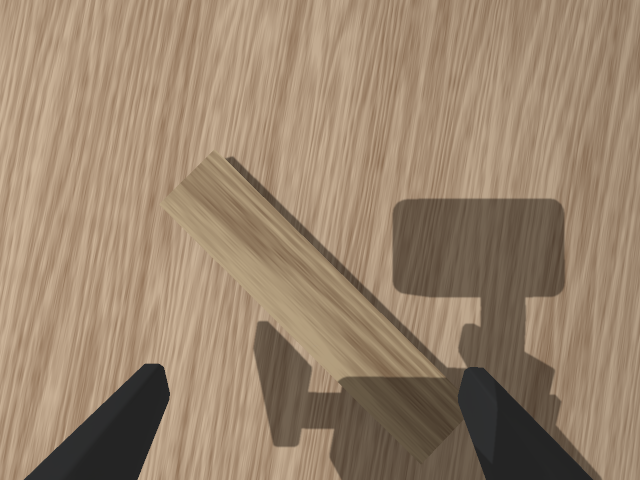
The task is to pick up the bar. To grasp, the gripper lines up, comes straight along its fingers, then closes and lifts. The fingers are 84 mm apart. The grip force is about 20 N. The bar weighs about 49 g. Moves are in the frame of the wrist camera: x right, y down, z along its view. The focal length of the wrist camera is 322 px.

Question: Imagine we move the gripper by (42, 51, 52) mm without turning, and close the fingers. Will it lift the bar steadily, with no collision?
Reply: No.

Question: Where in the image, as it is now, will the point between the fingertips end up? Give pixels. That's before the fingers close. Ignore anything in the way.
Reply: (410, 443)

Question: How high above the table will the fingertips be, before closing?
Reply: 9 mm

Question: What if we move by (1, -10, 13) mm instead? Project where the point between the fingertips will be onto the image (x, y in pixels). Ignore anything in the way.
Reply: (318, 333)

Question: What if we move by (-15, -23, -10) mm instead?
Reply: (255, 309)

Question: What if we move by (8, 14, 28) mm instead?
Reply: (336, 386)

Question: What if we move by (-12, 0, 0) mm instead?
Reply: (271, 382)
